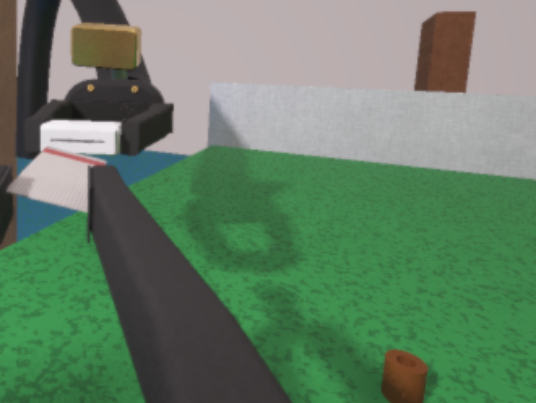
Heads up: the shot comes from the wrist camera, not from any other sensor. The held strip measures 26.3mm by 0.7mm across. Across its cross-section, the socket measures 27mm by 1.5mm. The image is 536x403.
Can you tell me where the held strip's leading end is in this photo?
(77, 154)
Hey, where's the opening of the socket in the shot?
(77, 141)
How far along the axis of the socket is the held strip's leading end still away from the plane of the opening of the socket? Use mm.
Unclear from this far: about 7 to 29 mm. A closer look would help.
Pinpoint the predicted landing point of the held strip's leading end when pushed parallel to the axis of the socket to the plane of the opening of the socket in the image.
(88, 144)
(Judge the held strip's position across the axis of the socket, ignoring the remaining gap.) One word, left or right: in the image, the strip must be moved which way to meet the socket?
left
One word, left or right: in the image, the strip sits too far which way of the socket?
right
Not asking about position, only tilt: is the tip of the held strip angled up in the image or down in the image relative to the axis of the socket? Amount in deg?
3° up
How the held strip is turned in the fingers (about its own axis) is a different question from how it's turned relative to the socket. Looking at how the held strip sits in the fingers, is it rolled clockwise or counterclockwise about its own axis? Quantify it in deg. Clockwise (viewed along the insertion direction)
13° clockwise
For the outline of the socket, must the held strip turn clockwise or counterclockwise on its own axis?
Counterclockwise
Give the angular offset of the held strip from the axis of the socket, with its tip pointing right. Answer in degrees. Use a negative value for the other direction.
-4
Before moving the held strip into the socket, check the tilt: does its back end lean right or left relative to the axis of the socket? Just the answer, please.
Right
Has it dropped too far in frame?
Yes
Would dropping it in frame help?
No
